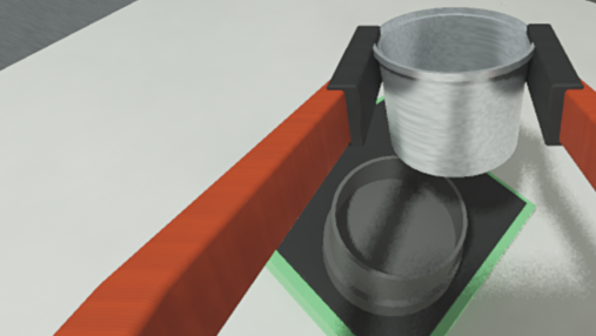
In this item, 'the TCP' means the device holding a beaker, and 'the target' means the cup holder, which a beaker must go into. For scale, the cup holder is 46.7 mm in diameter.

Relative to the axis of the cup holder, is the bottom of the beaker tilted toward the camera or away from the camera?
toward
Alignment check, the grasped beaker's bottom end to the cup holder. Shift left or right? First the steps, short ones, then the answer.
Bottom at (453, 133), cup holder at (400, 210)
Gap along the axis ≈ 39.9 mm
Pushed straight in, it lands at (430, 205)
Its miss has a component of 27.1 px right
Scale that way ≈ 2.72 px/mm
Offset = 27.1 / 2.72 = 10.0 mm
So: left
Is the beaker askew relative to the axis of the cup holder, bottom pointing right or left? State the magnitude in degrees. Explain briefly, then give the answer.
Bottom at (453, 133)
30 mm back along its center line: (453, 48)
If it were straight, that would be at (477, 61)
The difference has a component of 26.5 px left
At about 3.55 px/mm, that's 26.5 / 3.55 = 7.5 mm
Its tail end leans asin(7.5 / 30) = 14° that way, so its bottom points right
So: 14° right
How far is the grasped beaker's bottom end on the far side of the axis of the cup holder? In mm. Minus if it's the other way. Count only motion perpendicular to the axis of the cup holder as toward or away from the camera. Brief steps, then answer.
Bottom at (453, 133), cup holder at (400, 210)
Gap along the axis ≈ 39.9 mm
Pushed straight in, it lands at (430, 205)
Its miss has a component of 13.7 px away from the camera
Scale that way ≈ 2.39 px/mm
Offset = 13.7 / 2.39 = 5.7 mm
So: 5.7
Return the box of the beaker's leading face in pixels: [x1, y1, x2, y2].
[391, 100, 517, 176]
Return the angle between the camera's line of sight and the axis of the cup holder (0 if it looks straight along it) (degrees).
33
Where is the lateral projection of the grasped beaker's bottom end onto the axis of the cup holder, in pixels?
(419, 137)
